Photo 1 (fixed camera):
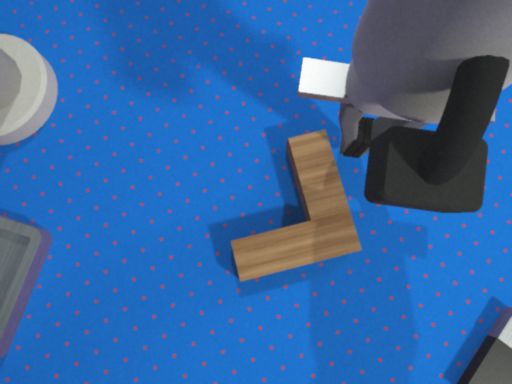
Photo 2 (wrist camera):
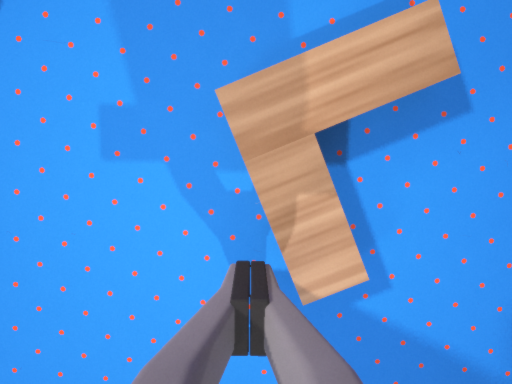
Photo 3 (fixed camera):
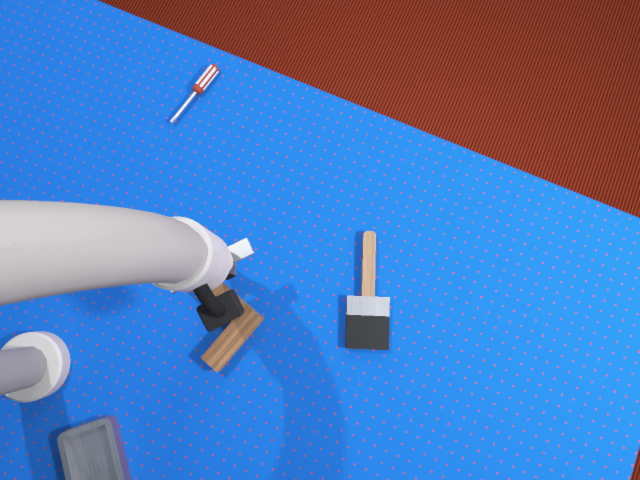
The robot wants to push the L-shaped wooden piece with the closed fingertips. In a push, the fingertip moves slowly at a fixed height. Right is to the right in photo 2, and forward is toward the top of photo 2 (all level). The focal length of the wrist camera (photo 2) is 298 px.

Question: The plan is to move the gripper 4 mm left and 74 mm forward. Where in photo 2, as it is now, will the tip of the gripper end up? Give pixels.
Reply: (239, 104)

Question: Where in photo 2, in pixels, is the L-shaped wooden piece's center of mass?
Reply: (319, 143)

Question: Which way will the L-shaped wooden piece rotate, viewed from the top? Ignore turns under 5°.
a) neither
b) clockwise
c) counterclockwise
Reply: b

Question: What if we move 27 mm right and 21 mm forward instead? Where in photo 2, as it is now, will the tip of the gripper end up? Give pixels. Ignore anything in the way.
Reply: (314, 232)
